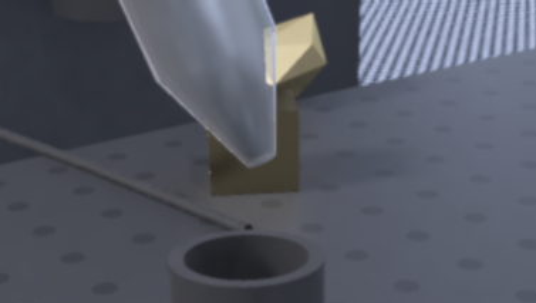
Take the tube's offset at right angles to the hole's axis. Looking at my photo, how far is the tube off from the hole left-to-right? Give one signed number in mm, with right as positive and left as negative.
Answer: +1.7 mm
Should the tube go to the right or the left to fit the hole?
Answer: It should go to the left.
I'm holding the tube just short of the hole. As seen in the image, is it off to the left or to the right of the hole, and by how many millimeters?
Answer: To the right, 1.7 mm
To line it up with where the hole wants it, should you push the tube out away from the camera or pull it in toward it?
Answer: Pull in
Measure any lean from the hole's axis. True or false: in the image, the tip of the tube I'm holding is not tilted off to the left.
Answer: True
